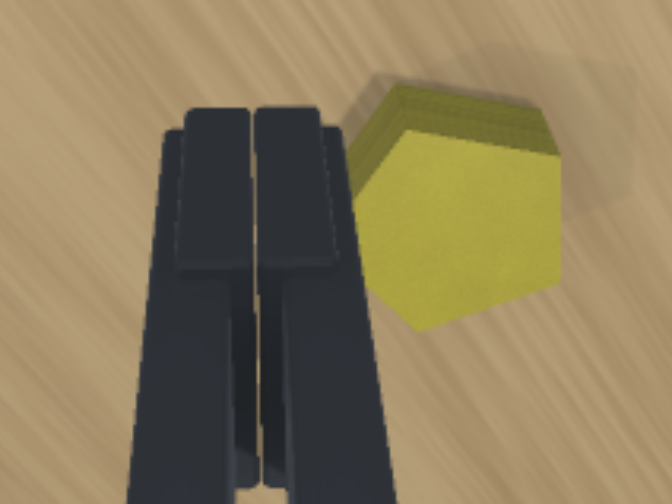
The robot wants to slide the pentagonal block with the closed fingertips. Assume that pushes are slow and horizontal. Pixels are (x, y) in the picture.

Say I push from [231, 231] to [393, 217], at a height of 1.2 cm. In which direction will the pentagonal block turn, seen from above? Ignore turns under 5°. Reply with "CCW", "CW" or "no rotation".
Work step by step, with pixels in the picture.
In the picture, it goes mostly right.
The center of mass is at [446, 205]. Projected to the push's height, it's at [448, 215].
The push's line passes through the center of mass.
Pushing right, through the center of mass, slides it with almost no turn.
Answer: no rotation
